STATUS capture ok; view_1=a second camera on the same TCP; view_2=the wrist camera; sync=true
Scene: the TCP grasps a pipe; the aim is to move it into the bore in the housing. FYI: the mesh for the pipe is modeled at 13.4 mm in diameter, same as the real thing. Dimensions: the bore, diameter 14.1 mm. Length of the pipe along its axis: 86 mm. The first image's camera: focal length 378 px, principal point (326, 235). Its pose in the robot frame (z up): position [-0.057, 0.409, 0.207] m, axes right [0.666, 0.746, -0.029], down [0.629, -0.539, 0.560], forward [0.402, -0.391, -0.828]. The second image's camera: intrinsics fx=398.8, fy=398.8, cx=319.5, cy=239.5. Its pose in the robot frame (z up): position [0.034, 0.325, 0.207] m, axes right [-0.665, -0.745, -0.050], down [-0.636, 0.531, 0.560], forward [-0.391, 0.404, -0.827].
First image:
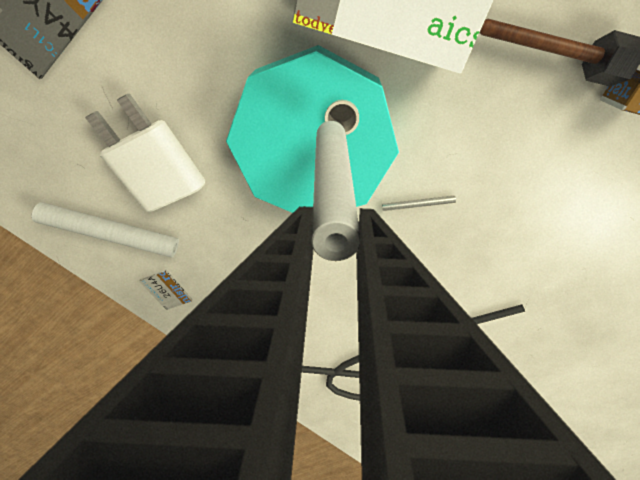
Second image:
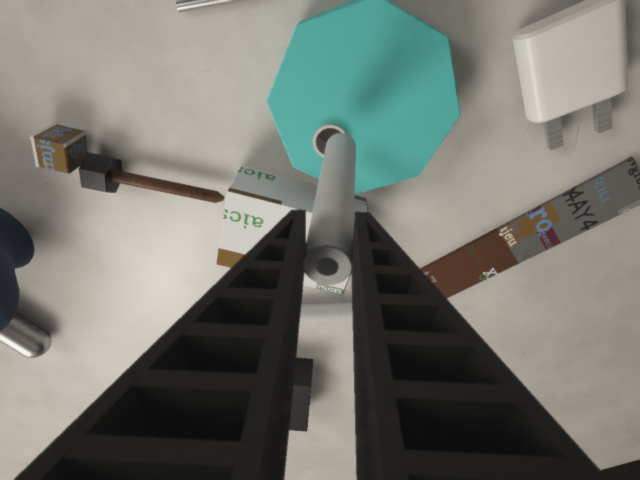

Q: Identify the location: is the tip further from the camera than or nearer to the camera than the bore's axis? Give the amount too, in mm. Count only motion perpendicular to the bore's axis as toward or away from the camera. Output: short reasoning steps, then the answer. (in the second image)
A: The second image: tip at (341, 147), bore at (330, 142)
The first image: tip at (330, 135), bore at (342, 118)
Let g be the gap along the axis, d the offset away from the second image's camera, and s the offset to the right in the second image
s ≈ 5.0 mm
In the second image it looks 1.9 mm out along the axis: 0.35 g + 0.94 d - 0.03 s = 1.9
In the first image it looks 7.2 mm out along the axis: 0.29 g - 0.95 d - 0.06 s = 7.2
Solving: g = 14.9 mm, d = -3.4 mm
Answer: 3.4 mm nearer
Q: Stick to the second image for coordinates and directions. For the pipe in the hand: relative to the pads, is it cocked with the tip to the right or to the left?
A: right
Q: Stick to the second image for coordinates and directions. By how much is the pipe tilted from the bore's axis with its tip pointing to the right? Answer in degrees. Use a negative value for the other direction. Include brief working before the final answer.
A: Tip at (341, 147)
50 mm back along its center line: (334, 202)
If it were straight, that would be at (340, 202)
The difference has a component of 5.5 px to the left
At about 2.95 px/mm, that's 5.5 / 2.95 = 1.9 mm
Its back end leans asin(1.9 / 50) = 2° that way, so its tip points to the right
Answer: 2
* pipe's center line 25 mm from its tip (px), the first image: (331, 156)
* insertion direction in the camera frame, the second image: [0.05, -0.56, 0.83]
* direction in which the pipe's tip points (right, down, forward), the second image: [0.09, -0.56, 0.82]
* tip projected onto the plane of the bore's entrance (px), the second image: (341, 136)
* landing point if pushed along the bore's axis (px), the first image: (331, 125)
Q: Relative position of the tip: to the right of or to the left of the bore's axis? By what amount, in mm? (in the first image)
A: 5.1 mm left
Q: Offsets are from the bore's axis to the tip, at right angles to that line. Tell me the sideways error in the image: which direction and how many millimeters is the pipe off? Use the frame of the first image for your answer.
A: Left, 5.1 mm
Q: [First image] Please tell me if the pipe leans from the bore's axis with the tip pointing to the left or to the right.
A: left
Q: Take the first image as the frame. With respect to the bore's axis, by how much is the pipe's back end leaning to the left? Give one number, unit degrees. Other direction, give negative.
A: -2
